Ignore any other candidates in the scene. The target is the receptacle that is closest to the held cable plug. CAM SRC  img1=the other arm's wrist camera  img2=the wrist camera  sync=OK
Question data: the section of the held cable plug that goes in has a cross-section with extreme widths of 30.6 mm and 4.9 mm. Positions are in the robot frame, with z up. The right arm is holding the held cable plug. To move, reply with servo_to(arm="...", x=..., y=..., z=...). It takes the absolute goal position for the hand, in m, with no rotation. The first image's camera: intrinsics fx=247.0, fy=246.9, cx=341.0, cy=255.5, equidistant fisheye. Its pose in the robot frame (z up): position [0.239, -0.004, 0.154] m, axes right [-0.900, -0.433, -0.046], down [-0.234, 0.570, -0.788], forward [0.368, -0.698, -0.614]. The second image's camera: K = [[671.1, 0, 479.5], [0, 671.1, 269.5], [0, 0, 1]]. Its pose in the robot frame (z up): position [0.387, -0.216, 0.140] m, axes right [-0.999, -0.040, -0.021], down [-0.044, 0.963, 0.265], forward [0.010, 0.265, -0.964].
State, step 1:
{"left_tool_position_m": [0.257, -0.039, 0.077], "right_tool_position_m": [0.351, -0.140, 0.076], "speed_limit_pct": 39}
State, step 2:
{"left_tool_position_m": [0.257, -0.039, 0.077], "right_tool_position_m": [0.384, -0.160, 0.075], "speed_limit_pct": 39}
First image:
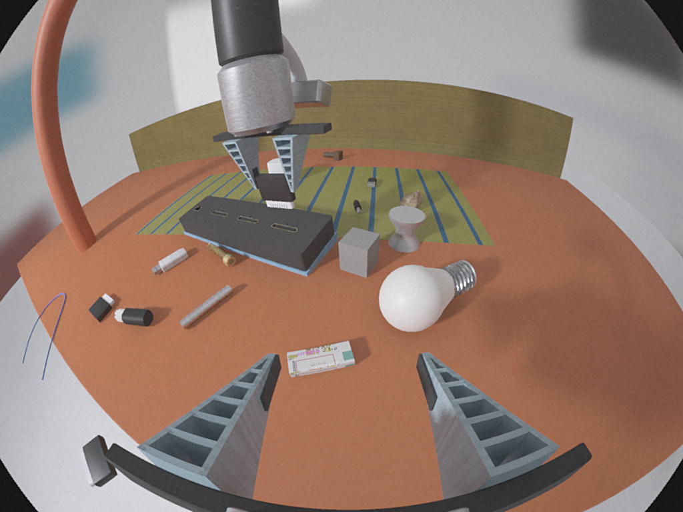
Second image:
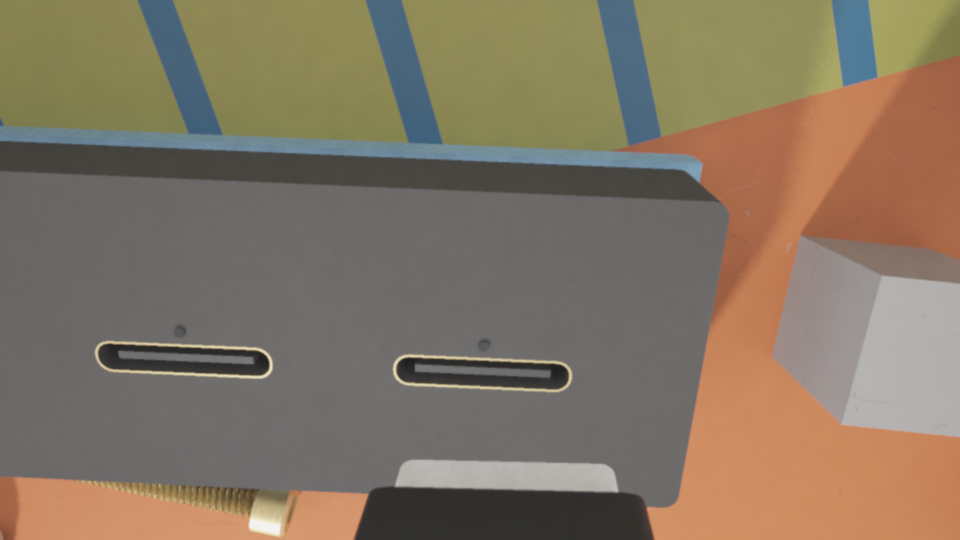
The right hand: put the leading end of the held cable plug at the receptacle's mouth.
servo_to(arm="right", x=0.388, y=-0.164, z=0.049)
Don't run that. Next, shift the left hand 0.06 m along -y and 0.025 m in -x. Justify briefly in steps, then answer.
Now at [0.257, -0.039, 0.077]
Move by [-0.025, -0.060, 0.000]
x: 0.257 - 0.025 = 0.232
y: -0.039 - 0.060 = -0.099
z: 0.077 + 0.000 = 0.077
Answer: servo_to(arm="left", x=0.232, y=-0.099, z=0.077)
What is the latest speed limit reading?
39%
